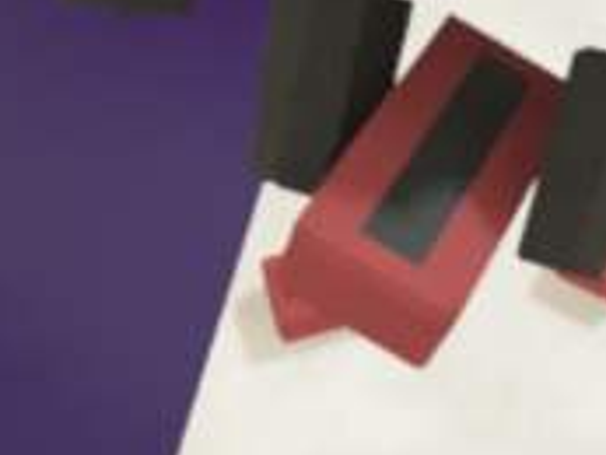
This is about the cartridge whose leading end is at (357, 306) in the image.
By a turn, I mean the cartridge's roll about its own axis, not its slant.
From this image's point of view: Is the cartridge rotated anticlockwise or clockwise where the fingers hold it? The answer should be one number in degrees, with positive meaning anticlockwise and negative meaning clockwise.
-15
